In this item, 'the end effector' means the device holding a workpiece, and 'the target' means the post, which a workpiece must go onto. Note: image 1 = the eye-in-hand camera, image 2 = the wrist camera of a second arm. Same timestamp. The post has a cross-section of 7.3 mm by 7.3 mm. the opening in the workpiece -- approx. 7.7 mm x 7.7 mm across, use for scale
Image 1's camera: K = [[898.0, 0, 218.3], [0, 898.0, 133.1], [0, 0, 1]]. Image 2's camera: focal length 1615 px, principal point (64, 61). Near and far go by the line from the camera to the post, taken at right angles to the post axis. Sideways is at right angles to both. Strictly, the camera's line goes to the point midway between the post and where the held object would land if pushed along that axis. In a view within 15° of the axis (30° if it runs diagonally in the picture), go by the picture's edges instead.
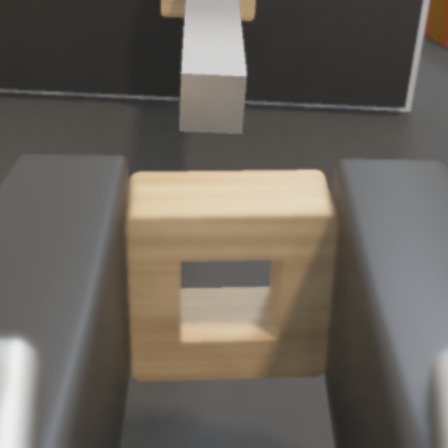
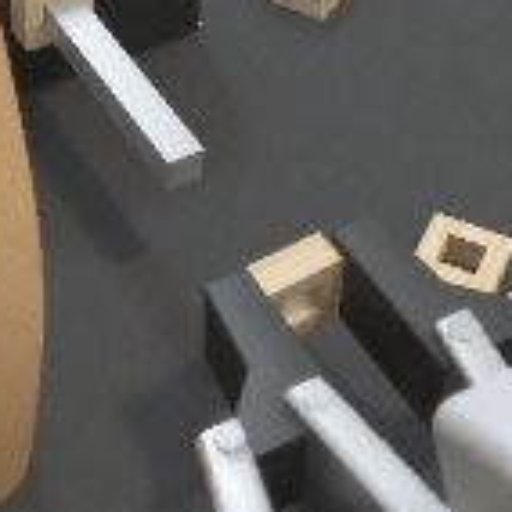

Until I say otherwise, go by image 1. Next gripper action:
Swing the workpiece's rear end 2.0° left, pivoting on its leading end. Turn it 2.6° clockwise, as seen from its rear end. Move the workpiece 0.9 mm left. Then slide it straight on.

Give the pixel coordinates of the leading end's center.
(225, 250)

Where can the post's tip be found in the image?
(212, 104)

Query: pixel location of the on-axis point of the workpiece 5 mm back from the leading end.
(229, 286)

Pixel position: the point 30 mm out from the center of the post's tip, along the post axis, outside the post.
(215, 255)

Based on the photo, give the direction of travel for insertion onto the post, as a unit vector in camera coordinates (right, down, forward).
[-0.01, -0.46, 0.89]

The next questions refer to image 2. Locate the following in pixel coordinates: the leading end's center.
(279, 279)

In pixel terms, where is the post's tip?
(185, 169)

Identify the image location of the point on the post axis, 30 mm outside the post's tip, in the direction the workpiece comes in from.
(274, 283)

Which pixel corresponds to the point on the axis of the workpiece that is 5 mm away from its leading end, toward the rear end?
(296, 299)

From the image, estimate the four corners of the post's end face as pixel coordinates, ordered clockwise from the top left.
(168, 162), (203, 149), (201, 177), (167, 190)

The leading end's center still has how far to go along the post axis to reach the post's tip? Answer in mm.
30.0 mm

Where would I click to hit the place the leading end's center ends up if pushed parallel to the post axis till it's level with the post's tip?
(189, 166)

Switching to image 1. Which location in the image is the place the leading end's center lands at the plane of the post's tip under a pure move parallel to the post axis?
(220, 99)

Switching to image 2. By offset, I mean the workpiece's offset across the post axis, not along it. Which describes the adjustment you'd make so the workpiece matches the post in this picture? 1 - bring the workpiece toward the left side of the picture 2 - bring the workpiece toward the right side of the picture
1

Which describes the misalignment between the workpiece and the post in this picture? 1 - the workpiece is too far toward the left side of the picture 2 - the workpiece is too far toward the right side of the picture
2
